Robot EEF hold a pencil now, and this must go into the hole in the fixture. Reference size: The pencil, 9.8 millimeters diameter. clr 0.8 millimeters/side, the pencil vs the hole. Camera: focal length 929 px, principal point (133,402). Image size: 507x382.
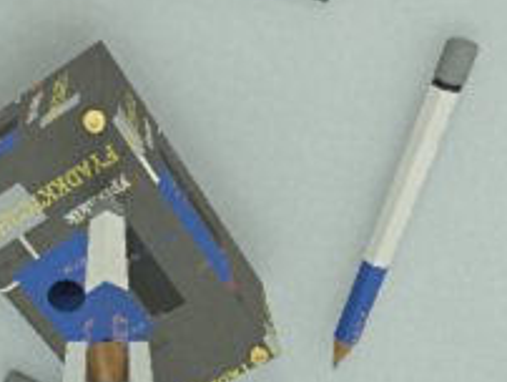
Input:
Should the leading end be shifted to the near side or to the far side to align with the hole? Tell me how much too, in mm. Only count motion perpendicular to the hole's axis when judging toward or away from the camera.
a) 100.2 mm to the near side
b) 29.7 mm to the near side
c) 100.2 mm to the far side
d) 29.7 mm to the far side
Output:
d
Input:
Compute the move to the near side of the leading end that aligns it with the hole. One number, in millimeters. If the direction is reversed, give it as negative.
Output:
-29.7
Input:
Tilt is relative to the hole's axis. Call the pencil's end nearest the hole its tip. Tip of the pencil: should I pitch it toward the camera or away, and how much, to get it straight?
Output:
Toward, 11°
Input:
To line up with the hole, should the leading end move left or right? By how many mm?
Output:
left, 10.5 mm
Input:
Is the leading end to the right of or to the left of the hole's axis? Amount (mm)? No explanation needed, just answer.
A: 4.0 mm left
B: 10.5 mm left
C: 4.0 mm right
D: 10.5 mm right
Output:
D
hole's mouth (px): (66,296)
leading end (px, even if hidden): (107,215)
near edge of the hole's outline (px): (66,279)
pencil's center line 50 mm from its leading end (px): (107,269)
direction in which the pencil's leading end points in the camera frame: [-0.03, -0.42, 0.91]
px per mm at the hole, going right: 3.4
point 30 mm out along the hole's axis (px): (62,352)
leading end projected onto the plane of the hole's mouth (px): (107,204)
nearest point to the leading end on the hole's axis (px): (65,309)
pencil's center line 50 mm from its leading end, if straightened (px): (107,310)
